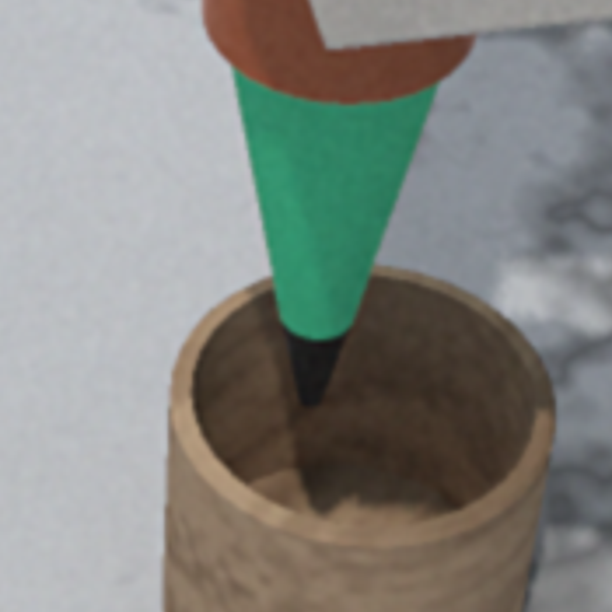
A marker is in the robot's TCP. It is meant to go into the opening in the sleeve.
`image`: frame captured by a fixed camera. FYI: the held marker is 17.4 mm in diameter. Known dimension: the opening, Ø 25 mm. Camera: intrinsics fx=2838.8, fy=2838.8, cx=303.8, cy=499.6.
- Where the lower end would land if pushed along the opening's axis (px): (310, 400)
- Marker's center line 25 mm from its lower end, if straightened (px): (334, 136)
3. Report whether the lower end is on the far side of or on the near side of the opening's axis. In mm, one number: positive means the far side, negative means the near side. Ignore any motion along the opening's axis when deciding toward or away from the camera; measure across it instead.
-1
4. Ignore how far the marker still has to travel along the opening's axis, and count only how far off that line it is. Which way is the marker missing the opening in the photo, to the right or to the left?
It's missing it to the left.
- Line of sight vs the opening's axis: 43.5 degrees
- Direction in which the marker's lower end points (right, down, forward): [-0.05, 0.67, 0.74]
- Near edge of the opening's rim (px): (351, 525)
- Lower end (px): (310, 399)
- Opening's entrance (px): (364, 395)
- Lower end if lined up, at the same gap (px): (364, 393)
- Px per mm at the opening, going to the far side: 10.1
